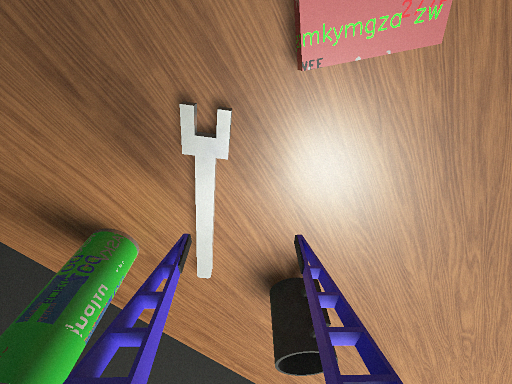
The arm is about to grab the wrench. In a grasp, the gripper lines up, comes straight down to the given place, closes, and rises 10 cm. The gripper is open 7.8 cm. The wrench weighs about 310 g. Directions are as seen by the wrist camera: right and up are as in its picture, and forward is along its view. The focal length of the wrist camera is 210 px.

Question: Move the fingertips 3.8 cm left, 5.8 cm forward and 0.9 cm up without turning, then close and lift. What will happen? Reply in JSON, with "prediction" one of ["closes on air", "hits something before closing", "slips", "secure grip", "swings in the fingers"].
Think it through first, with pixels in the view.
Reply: Open fingertips: (171, 216) and (247, 217)
Their height above the table: 0.5 cm
Way in: clear.
The fingers overlap it by 0.5 cm from their tips.
Width at the pads: 1.7 cm
Once gripped, the pads press on it head-on.
Weight: about 310 g
Center of mass: (205, 204), 1.6 cm horizontally from the middle of where it's gripped
The pads can hold that.
Answer: {"prediction": "secure grip"}
